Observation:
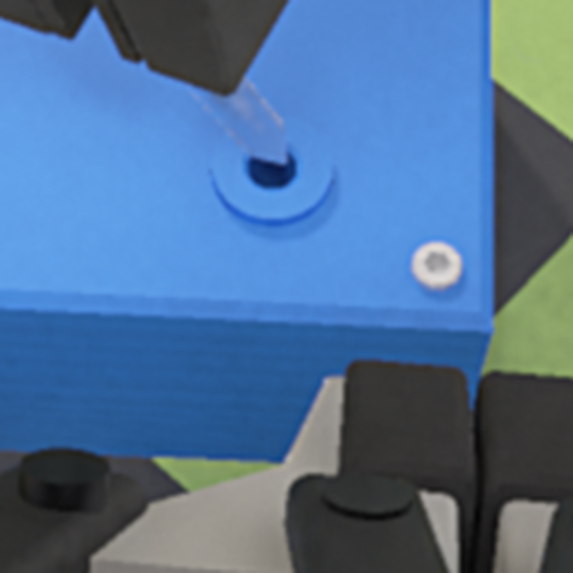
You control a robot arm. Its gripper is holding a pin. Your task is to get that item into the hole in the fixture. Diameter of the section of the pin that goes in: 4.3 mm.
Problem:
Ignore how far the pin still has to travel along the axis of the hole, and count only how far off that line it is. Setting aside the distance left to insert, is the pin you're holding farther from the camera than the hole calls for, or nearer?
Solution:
Nearer
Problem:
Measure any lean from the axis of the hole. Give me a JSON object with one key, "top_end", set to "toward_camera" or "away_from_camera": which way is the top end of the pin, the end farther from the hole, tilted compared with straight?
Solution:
{"top_end": "toward_camera"}
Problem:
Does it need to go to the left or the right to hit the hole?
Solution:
left
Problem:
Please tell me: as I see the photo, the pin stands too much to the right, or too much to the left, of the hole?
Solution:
Too much to the right
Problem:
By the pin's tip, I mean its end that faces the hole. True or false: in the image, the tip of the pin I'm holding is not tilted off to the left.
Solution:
True
